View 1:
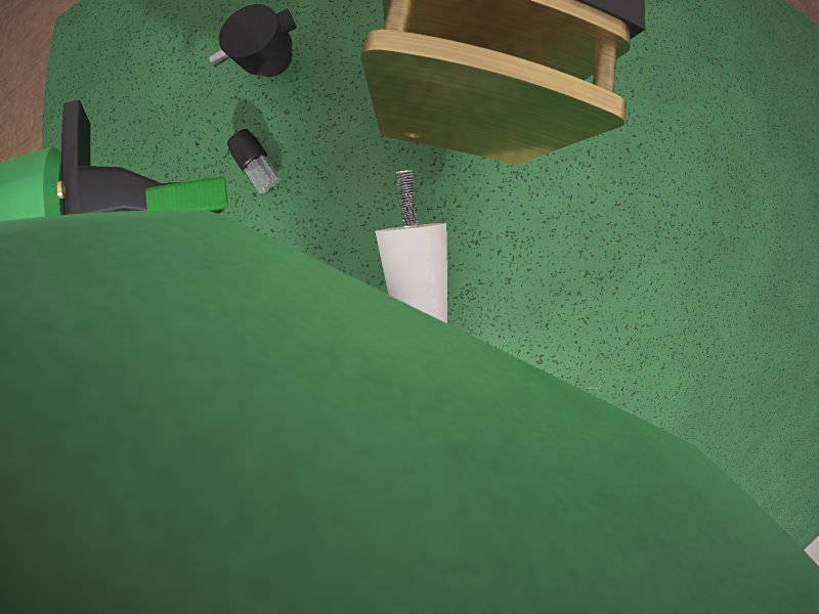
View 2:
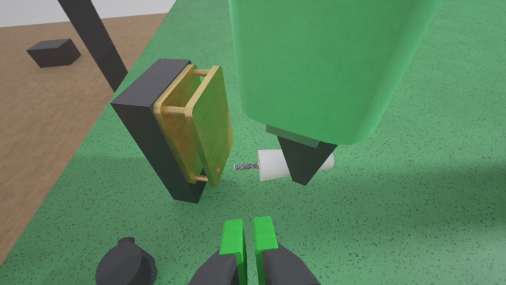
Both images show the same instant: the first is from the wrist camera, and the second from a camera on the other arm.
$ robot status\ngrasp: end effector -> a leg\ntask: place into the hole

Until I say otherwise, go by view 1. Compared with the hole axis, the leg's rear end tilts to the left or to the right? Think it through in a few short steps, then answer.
Tip at (404, 171)
30 mm back along its center line: (413, 254)
If it were straight, that would be at (388, 254)
The difference has a component of 24.7 px to the right
At about 2.8 px/mm, that's 24.7 / 2.8 = 8.8 mm
Its rear end leans asin(8.8 / 30) = 17° that way, so its tip points to the left
Final answer: right
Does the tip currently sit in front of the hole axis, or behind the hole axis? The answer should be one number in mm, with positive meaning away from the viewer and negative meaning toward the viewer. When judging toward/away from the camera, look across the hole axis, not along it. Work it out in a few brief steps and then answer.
View 1: tip at (404, 171), hole at (411, 135)
View 2: tip at (234, 167), hole at (218, 169)
Let g be the gap along the axis, d the offset away from view 1's camera, and s the offset to the right in view 1
s ≈ 0.1 mm
In view 1 it looks 13.2 mm out along the axis: 0.98 g + 0.22 d = 13.2
In view 2 it looks -3.5 mm across the axis (down is positive): 0.57 d - 0.82 s = -3.5
Solving: g = 14.8 mm, d = -6.0 mm
Final answer: -6.0
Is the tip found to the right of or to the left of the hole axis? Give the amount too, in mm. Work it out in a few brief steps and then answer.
Tip at (404, 171), hole at (411, 135)
Gap along the axis ≈ 14.9 mm
Pushed straight in, it lands at (412, 131)
Its miss has a component of 0.4 px to the right
Scale that way ≈ 2.78 px/mm
Offset = 0.4 / 2.78 = 0.1 mm
Final answer: 0.1 mm right
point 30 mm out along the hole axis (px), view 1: (396, 213)
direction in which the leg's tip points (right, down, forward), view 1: [-0.11, -0.96, -0.25]
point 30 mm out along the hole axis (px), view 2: (253, 175)
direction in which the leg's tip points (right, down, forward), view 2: [-1.00, 0.10, -0.02]
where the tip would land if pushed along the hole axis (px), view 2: (217, 165)
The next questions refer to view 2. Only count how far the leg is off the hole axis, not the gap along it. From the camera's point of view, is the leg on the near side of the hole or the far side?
The near side.
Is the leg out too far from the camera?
No
